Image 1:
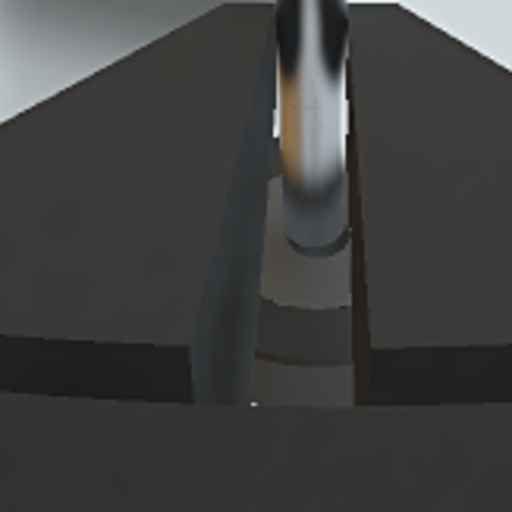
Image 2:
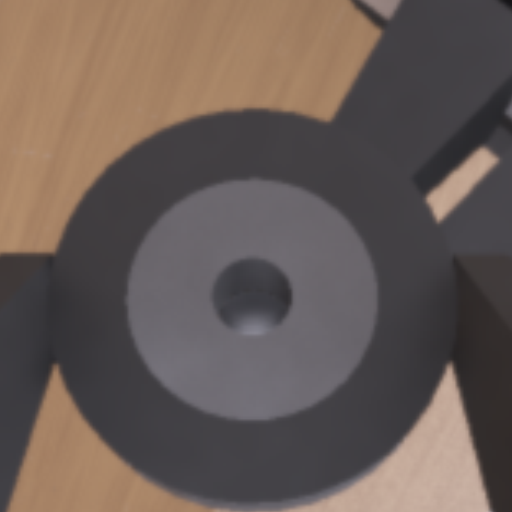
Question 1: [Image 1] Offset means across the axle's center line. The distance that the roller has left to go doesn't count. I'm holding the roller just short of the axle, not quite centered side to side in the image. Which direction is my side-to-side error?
Rightward.
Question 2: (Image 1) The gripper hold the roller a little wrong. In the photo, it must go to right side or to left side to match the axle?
Left side
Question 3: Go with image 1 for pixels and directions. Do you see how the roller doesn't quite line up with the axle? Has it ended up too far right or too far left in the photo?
It's ended up too far right.
